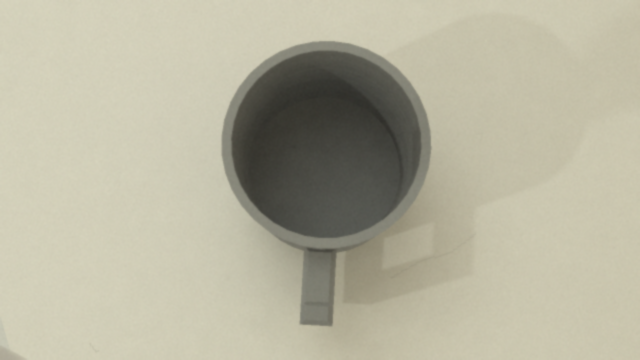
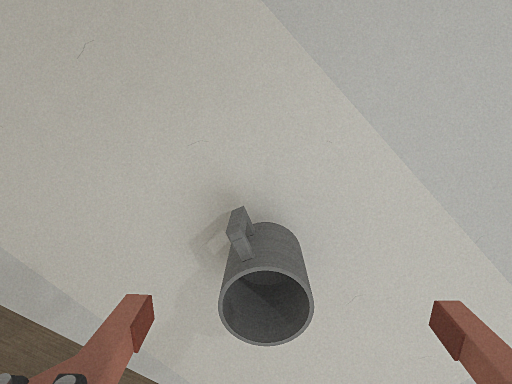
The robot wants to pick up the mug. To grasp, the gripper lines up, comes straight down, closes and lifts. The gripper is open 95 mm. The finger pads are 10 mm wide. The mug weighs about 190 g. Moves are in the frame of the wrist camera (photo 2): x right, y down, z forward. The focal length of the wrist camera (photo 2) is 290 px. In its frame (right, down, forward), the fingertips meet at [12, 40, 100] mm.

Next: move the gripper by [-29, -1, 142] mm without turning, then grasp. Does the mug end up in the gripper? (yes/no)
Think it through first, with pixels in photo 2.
Open fingertips: [178, 238] and [292, 240]
Their height above the table: 48 mm
Way in: clear.
The fingers overlap it by 20 mm from their tips.
Width at the pads: 17 mm
Once gripped, the pads press on it head-on.
Weight: about 190 g
Center of mass: [262, 268], 39 mm horizontally from the middle of where it's gripped
The pads can hold that.
Answer: yes
